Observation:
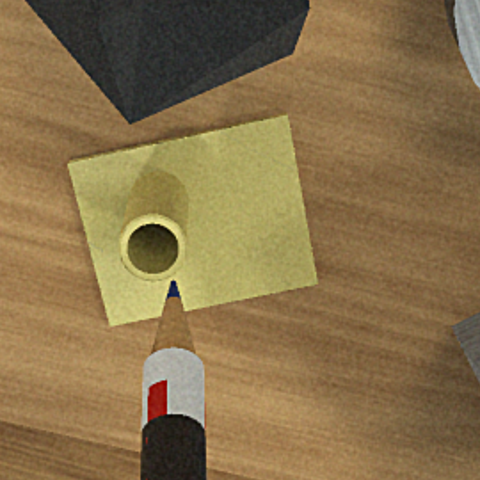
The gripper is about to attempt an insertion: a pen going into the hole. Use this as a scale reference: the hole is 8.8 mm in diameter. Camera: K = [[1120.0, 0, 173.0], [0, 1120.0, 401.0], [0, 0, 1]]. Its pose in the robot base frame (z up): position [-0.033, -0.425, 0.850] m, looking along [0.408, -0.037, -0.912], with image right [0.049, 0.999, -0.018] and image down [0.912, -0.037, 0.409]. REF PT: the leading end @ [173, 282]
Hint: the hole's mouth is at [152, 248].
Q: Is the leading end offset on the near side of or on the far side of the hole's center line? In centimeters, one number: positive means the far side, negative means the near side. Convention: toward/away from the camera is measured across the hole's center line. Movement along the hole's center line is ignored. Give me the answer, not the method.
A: -0.36
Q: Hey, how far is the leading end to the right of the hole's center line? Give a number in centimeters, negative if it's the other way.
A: 0.37
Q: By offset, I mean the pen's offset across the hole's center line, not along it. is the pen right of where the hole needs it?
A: yes
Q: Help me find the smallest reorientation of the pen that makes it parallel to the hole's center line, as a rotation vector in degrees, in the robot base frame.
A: [0, -23, 0]
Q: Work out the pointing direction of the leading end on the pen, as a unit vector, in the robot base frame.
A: [-0.39, 0.00, -0.92]
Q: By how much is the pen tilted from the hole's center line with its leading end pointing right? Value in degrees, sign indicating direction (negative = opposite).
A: -3.0
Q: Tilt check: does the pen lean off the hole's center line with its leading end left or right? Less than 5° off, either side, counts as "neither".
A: neither
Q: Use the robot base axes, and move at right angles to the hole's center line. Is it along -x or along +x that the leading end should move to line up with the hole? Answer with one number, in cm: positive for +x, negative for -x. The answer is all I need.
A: 0.31
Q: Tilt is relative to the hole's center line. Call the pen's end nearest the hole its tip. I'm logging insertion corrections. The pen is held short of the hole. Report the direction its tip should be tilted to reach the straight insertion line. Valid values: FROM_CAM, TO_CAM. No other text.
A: FROM_CAM
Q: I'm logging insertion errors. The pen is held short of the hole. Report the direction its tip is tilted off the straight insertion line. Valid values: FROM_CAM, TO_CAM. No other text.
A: TO_CAM
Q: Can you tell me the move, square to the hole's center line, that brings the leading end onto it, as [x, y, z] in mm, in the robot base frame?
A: [3.1, -4.1, 0.0]
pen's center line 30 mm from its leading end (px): [173, 439]
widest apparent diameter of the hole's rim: 52 px
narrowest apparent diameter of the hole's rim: 50 px
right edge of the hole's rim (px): [178, 251]
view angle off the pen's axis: 41.1°
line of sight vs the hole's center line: 16.5°
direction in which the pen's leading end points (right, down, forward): [0.00, -0.73, 0.68]
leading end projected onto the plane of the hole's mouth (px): [176, 230]
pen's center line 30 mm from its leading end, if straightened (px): [168, 360]
